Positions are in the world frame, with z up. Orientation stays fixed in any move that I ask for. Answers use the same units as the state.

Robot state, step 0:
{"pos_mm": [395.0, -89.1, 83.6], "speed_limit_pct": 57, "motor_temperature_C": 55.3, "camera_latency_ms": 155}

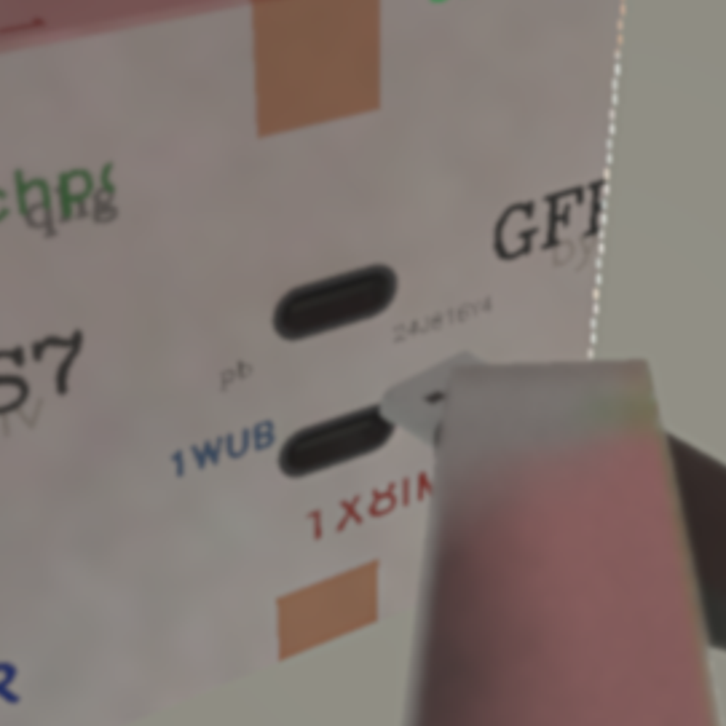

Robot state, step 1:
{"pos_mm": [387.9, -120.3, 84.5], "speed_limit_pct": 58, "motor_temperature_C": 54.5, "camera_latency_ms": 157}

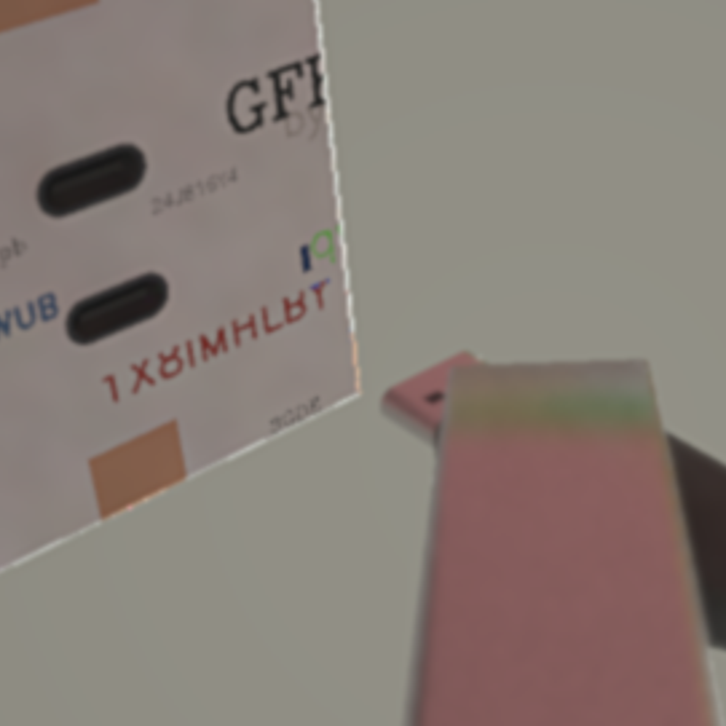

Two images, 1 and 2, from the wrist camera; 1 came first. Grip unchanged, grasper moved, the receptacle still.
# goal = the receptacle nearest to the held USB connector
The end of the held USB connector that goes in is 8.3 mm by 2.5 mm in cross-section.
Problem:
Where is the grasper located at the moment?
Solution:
[387.9, -120.3, 84.5]
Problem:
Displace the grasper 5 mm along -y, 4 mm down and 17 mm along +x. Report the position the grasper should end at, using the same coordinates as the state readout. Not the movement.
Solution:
[404.9, -125.3, 80.5]
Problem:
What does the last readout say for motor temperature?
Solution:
54.5 C
